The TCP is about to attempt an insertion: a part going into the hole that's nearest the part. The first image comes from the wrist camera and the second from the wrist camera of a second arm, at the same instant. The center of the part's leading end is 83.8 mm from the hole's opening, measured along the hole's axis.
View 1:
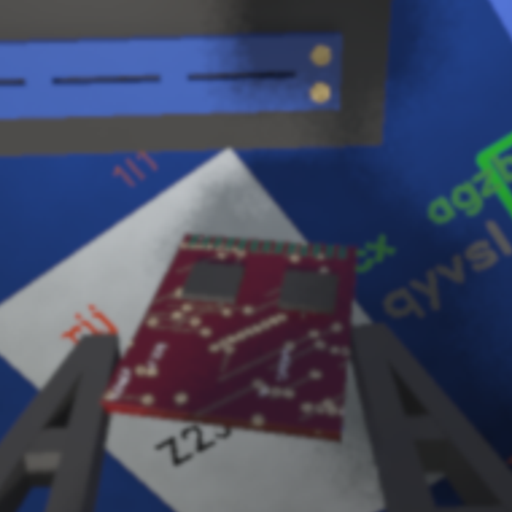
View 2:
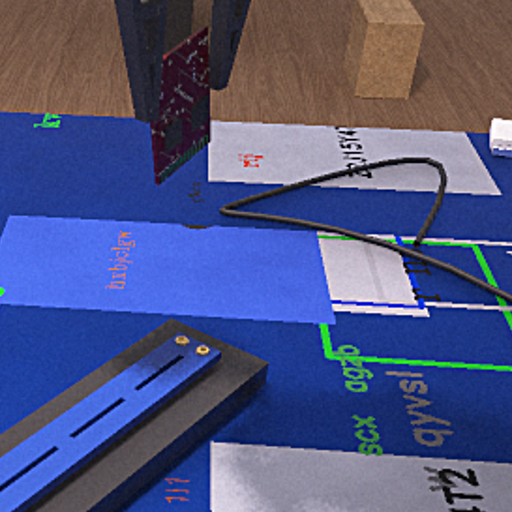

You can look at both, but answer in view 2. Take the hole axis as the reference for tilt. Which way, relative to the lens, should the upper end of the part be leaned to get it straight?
Away from the lens
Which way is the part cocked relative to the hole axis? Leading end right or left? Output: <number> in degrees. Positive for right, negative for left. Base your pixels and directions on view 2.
7
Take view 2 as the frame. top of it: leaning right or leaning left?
left
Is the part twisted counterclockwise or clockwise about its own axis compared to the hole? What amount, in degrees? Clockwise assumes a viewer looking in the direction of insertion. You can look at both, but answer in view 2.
0°
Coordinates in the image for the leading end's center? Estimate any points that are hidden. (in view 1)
(269, 243)
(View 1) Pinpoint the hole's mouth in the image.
(241, 76)
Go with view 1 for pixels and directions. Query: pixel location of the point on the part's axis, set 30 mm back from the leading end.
(233, 367)
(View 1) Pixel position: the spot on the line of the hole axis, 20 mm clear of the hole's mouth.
(243, 101)
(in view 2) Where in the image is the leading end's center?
(183, 162)
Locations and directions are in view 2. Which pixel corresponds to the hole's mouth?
(159, 371)
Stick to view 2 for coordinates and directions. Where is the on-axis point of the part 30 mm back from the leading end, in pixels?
(179, 76)
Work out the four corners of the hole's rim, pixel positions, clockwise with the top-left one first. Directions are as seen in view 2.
(134, 388), (180, 354), (184, 356), (138, 390)
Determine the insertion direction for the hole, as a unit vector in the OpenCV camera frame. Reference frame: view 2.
[0.00, 0.79, 0.61]
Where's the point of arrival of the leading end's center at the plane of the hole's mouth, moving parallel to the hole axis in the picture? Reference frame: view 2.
(167, 371)
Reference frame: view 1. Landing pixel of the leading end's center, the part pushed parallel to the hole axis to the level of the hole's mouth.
(250, 82)
